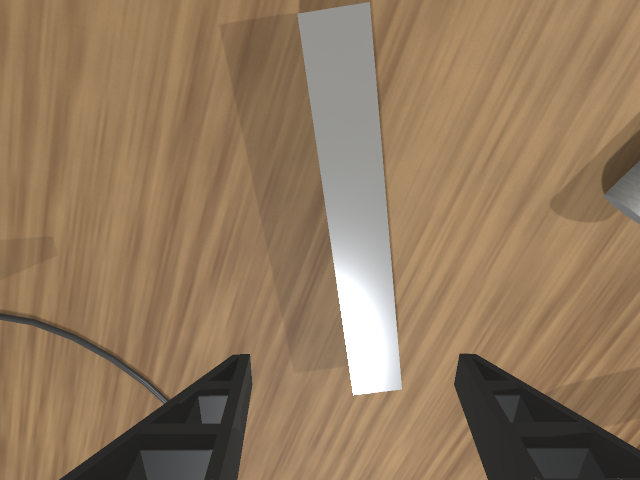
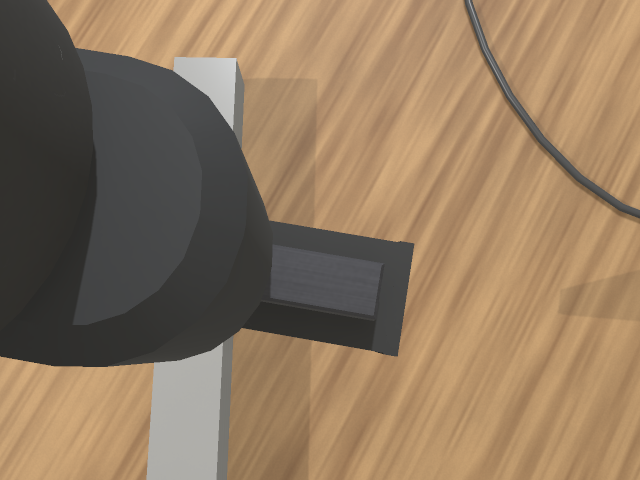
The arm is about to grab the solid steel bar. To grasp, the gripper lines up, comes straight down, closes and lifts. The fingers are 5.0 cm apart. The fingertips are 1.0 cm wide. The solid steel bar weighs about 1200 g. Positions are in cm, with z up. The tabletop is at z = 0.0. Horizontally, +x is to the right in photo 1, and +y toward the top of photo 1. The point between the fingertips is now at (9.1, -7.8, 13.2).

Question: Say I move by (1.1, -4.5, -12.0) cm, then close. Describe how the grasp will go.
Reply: It swings in the fingers, since they grip too far from its center of mass.
